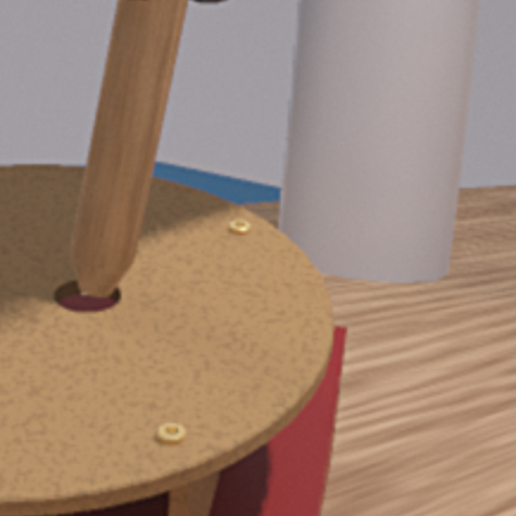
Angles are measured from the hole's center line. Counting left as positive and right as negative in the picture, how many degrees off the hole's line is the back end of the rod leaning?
-10.9°

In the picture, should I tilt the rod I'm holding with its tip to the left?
No

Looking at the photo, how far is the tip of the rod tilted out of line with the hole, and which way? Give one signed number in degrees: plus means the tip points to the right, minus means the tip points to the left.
-10.9°

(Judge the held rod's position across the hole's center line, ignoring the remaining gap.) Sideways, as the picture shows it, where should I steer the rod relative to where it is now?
Further left

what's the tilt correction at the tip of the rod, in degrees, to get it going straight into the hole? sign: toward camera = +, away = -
-7.9°
